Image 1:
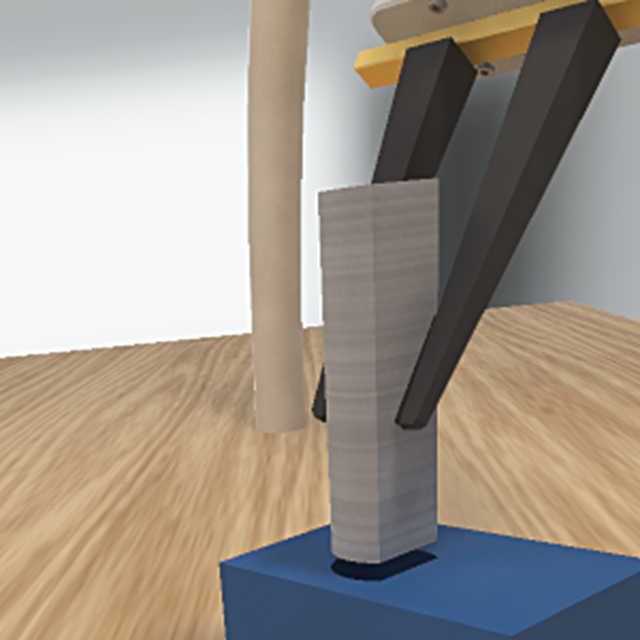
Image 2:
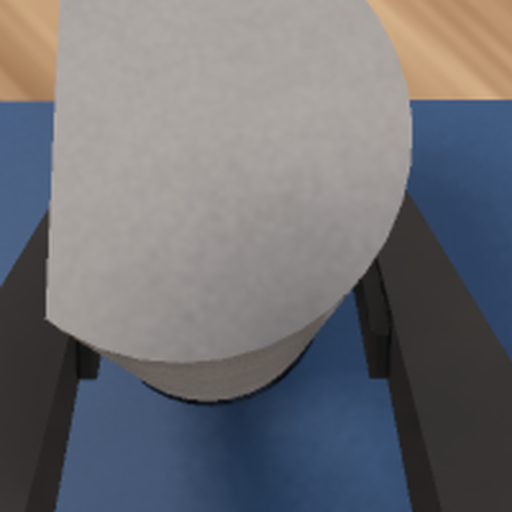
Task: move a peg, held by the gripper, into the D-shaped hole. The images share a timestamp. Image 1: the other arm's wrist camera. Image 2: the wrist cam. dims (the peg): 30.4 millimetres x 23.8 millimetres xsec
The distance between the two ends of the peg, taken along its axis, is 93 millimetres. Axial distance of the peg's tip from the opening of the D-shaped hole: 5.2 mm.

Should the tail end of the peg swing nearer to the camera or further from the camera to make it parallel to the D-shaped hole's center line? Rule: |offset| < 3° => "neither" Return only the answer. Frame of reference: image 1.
neither
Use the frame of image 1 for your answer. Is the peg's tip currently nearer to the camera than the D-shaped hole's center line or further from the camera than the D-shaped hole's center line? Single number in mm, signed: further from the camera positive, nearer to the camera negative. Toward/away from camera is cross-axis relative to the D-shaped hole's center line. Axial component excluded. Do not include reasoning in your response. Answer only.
0
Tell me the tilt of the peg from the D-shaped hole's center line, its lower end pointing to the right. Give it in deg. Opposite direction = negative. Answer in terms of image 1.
0
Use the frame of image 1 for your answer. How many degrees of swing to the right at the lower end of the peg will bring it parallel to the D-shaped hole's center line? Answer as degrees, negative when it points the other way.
0
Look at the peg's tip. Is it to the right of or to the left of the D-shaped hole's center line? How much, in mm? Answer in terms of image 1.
0 mm
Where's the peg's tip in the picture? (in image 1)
[385, 546]
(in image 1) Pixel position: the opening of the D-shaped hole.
[385, 563]
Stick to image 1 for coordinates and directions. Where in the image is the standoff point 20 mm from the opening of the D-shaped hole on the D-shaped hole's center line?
[383, 495]
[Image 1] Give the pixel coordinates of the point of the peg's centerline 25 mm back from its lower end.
[383, 459]
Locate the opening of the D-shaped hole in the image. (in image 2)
[211, 285]
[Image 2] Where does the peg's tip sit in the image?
[209, 281]
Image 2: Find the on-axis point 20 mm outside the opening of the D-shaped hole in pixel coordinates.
[208, 268]
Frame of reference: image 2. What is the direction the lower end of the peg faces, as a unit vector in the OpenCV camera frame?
[-0.01, 0.33, 0.94]
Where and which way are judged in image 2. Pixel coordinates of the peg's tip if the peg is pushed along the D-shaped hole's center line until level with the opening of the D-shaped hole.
[209, 285]
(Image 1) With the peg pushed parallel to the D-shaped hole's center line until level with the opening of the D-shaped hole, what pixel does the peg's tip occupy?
[385, 564]
